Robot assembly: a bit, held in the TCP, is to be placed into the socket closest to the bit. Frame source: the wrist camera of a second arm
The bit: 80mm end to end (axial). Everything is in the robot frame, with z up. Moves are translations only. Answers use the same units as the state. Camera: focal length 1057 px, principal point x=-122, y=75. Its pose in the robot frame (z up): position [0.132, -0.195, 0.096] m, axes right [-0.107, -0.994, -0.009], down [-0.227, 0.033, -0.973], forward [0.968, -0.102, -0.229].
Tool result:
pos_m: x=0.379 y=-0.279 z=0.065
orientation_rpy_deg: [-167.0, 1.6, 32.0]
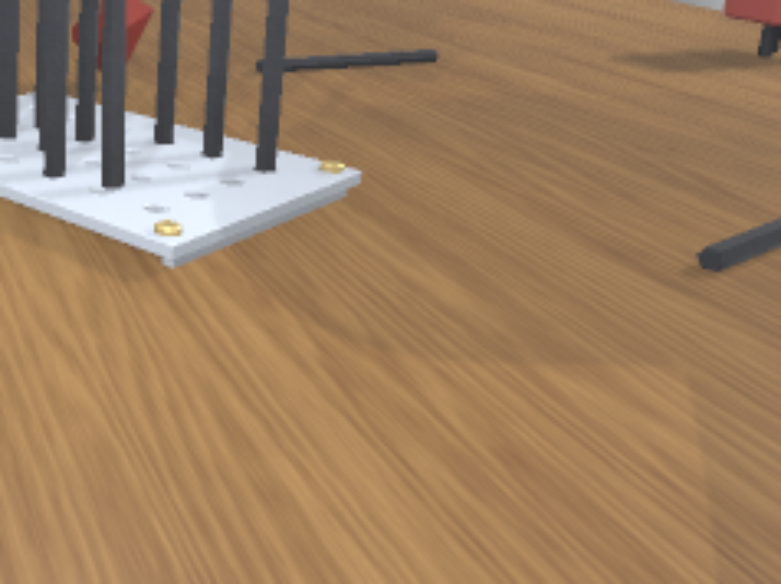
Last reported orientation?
[-167.0, 1.6, 32.0]

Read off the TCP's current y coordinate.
-0.279
